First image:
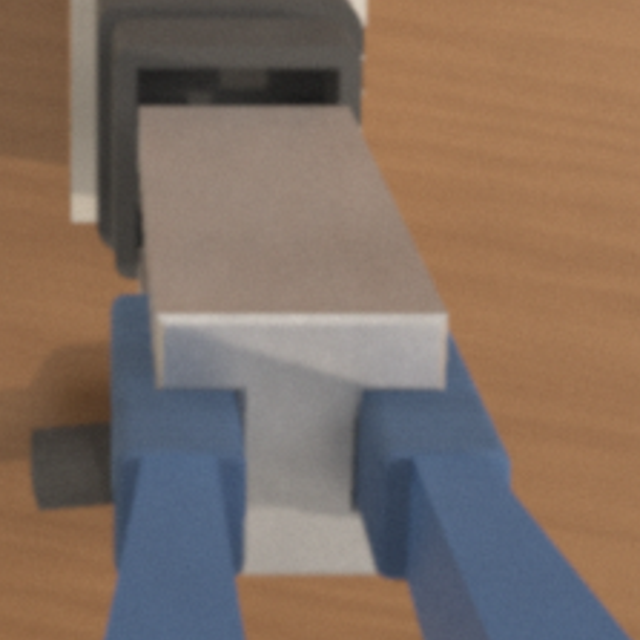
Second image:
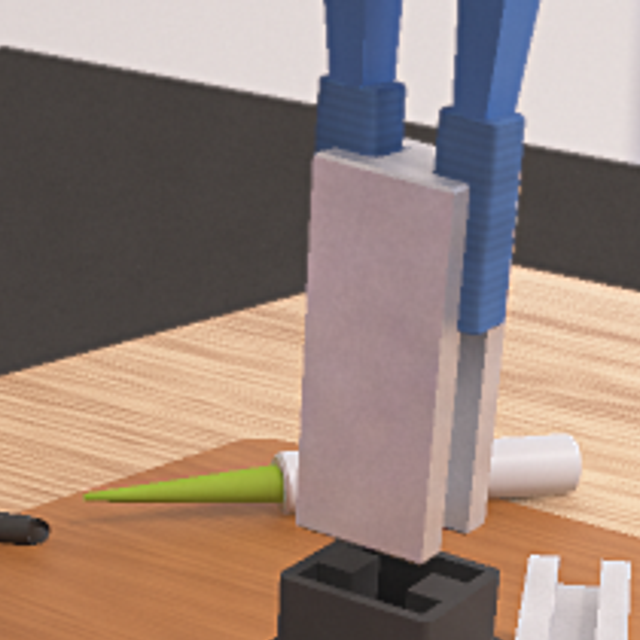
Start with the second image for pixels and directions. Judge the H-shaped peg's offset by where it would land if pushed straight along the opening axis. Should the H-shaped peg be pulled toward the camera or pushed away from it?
pushed
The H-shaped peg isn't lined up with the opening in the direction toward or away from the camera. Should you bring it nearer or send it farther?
Farther
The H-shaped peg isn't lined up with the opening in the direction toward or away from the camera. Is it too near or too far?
Too near
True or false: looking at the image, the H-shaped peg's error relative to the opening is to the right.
False
